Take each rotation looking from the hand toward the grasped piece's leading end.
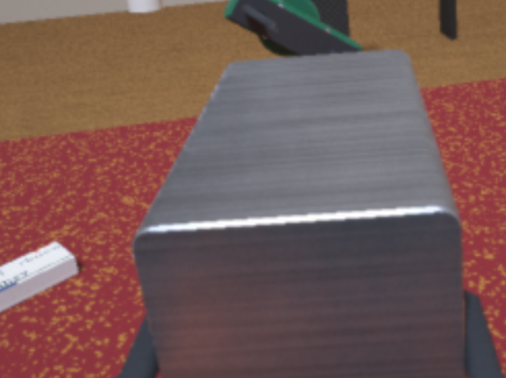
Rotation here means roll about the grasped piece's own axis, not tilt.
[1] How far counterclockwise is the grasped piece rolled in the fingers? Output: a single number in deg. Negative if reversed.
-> 5
